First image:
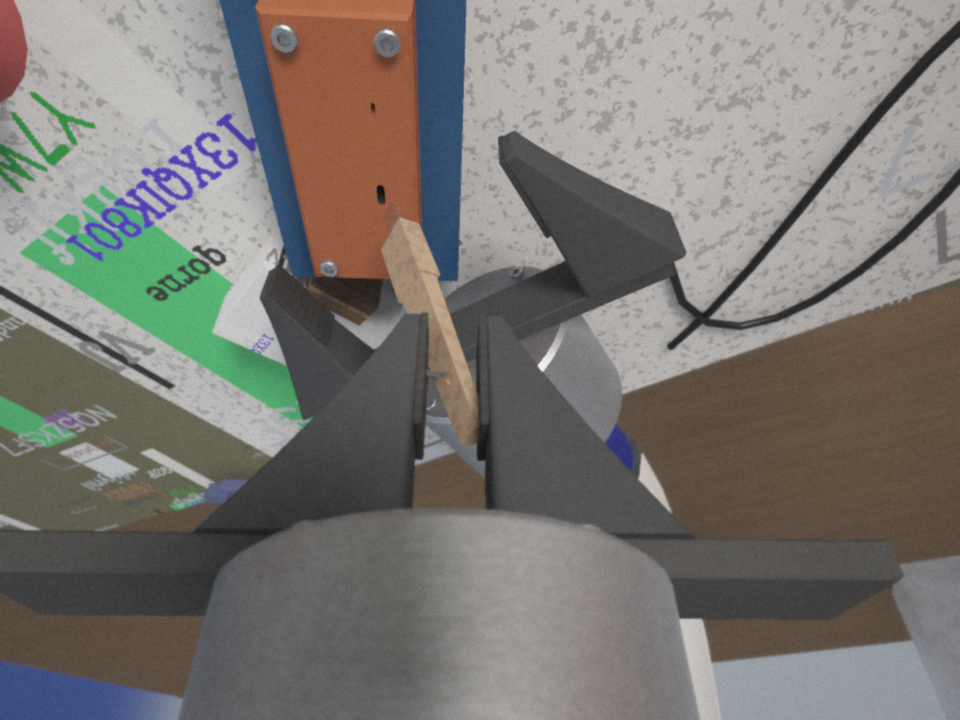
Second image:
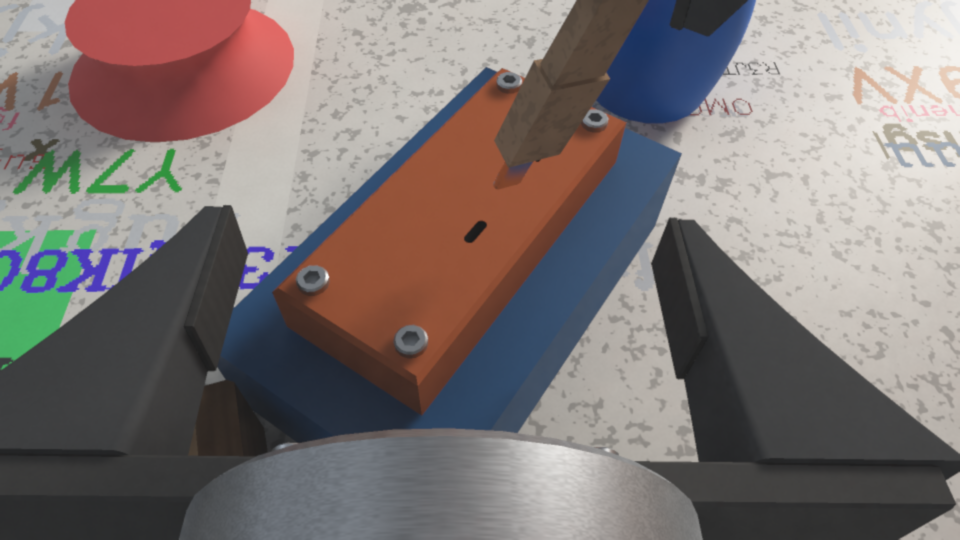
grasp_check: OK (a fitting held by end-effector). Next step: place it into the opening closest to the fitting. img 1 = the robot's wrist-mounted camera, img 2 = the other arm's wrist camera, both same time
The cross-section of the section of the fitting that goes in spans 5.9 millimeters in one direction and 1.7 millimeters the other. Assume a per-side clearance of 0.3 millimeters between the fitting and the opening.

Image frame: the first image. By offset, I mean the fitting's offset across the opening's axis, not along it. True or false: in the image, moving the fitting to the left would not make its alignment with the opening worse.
True

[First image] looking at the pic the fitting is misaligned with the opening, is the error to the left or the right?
to the right

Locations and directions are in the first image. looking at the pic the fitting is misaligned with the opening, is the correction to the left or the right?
to the left

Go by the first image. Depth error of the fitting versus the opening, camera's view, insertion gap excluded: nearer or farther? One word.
nearer

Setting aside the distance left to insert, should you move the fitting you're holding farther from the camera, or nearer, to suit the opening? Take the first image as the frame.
Farther

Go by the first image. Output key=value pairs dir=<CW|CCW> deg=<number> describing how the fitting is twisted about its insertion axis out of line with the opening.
dir=CW deg=29

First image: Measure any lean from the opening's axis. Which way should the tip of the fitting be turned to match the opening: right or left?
Right

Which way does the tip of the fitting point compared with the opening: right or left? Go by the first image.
Left

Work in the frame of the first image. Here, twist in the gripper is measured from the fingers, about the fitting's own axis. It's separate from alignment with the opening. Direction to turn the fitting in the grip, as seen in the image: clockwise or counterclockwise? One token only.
counterclockwise

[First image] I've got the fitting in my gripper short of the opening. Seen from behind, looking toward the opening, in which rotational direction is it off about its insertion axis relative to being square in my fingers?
Clockwise

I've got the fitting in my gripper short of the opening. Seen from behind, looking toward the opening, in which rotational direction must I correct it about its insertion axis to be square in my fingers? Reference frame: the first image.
Counter-clockwise
